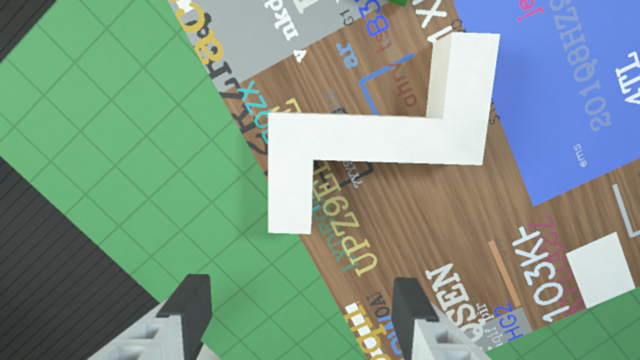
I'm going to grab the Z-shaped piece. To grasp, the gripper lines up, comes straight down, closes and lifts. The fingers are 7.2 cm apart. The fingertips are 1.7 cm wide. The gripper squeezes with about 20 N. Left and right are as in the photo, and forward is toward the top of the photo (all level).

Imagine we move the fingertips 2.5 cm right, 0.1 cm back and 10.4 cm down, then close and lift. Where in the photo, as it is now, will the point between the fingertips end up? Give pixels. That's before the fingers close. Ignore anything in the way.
(345, 216)

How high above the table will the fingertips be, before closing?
0.4 cm

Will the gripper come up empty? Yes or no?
Yes
